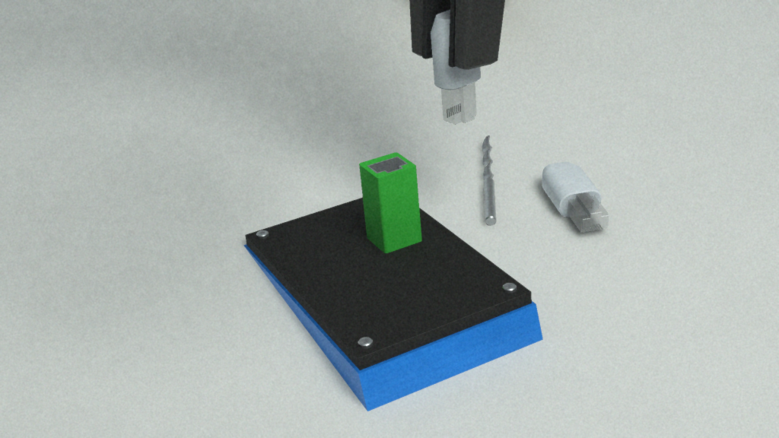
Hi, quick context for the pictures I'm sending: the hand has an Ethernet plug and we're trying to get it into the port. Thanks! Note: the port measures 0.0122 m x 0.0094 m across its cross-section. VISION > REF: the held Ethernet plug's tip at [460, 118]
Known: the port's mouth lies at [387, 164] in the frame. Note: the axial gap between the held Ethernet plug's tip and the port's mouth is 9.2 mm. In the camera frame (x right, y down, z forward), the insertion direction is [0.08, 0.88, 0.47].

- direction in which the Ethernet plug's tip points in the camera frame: [0.09, 0.87, 0.48]
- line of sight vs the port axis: 64.7 degrees
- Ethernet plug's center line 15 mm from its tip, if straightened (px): [458, 81]
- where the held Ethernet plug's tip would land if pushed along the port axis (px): [461, 139]
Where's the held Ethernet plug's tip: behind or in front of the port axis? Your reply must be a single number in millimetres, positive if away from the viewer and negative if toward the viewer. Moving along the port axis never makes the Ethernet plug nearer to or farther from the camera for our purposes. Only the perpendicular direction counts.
17.9
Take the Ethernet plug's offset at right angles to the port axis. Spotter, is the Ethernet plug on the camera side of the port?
No
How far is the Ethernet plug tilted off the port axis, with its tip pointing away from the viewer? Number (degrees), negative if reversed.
0.2
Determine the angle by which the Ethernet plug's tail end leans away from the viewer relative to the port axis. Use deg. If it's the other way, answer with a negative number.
-0.2
